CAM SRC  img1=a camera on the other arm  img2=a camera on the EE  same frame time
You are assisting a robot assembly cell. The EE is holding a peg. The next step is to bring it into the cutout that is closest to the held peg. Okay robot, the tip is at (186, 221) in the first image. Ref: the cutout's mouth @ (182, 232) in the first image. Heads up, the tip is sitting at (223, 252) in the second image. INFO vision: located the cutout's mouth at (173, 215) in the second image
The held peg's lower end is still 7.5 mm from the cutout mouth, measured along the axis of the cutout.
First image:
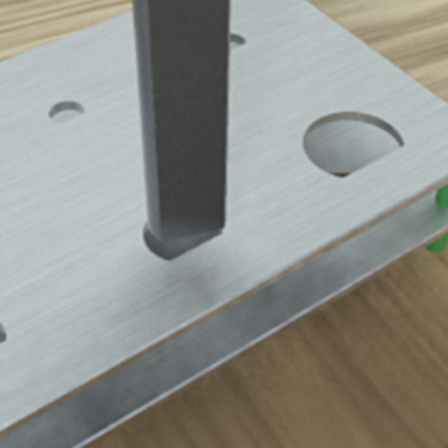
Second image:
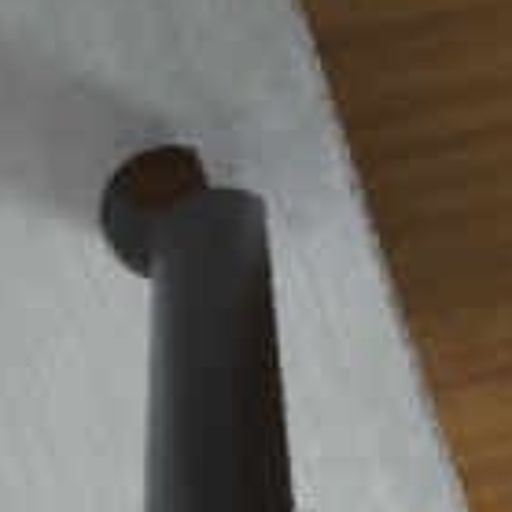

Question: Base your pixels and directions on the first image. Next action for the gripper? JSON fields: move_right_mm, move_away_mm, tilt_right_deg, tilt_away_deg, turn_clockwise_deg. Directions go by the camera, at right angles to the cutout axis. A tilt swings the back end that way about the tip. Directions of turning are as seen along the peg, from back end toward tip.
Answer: {"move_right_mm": -0.7, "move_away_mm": 4.5, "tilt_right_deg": 0, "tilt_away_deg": 0, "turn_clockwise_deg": -19}
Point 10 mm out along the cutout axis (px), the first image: (181, 191)
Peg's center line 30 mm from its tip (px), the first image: (183, 72)
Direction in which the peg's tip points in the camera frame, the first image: [-0.02, 0.65, 0.76]
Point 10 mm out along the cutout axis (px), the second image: (172, 259)
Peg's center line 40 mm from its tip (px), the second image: (233, 479)
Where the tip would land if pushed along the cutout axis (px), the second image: (222, 220)
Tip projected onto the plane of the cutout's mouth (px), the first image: (187, 251)
